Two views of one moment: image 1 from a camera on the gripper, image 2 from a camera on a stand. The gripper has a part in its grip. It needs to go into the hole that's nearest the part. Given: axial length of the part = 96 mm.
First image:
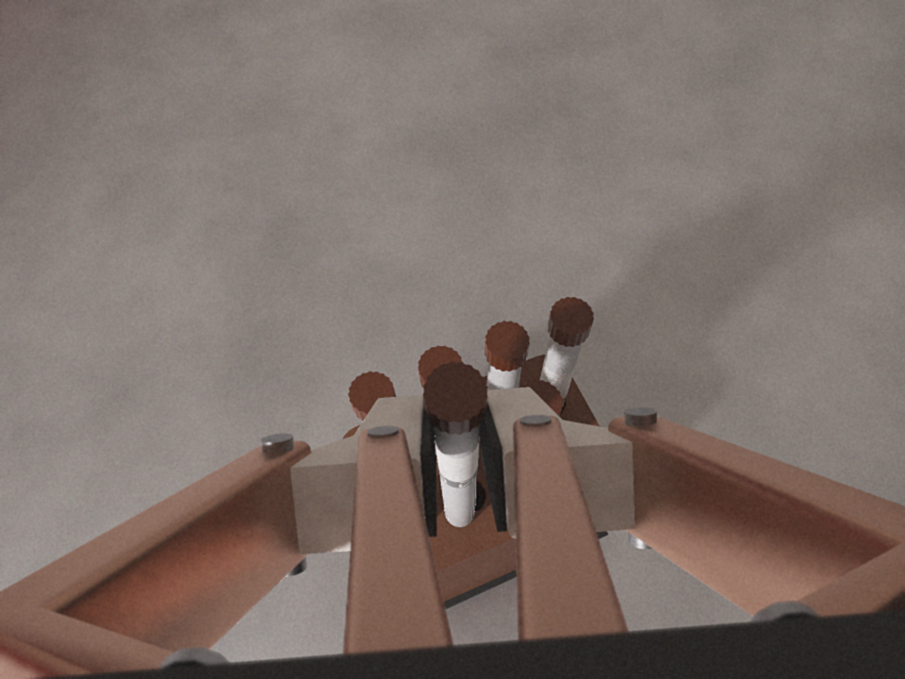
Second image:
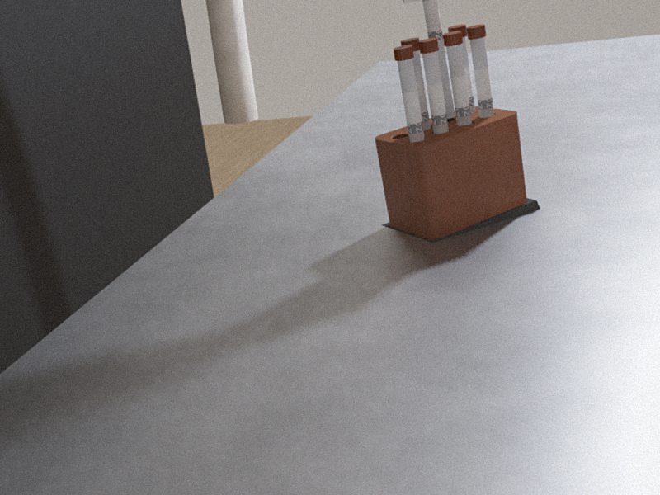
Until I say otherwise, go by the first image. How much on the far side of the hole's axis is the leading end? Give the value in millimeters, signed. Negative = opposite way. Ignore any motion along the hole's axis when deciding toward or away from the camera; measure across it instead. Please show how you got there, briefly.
The first image: leading end at [460, 512], hole at [469, 495]
The second image: leading end at [448, 117], hole at [446, 120]
Let g be the gap along the axis, d the offset away from the first image's camera, and s the offset to the right in the first image
s ≈ -2.8 mm
In the first image it looks -4.9 mm out along the axis: 0.28 g + 0.96 d + 0.02 s = -4.9
In the second image it looks 1.6 mm out along the axis: 0.97 g - 0.22 d - 0.06 s = 1.6
Solving: g = 0.3 mm, d = -5.1 mm
=> -5.1
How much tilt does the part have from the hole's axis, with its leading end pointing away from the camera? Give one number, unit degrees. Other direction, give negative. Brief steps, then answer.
If it were straight, the part would be seen about 15° from end-on
It's seen about 12° from end-on
Its back end leans 15 - 12 = 3° towards the camera, so its leading end points away from the camera
=> 3
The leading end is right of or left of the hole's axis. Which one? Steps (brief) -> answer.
Leading end at [460, 512], hole at [469, 495]
Gap along the axis ≈ 0.4 mm
Pushed straight in, it lands at [460, 512]
Its miss has a component of 9.6 px left
Scale that way ≈ 3.41 px/mm
Offset = 9.6 / 3.41 = 2.8 mm
=> left
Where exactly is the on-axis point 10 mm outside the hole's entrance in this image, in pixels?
[469, 485]
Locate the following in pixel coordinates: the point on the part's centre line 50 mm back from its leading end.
[458, 466]
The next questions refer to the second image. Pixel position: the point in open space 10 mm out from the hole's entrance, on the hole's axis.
[443, 104]
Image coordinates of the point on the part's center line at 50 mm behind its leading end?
[435, 35]
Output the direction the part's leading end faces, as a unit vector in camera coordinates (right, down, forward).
[0.19, 0.93, 0.30]
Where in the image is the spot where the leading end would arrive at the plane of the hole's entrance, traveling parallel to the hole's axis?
[448, 118]
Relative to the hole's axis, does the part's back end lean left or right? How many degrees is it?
left, 1 deg
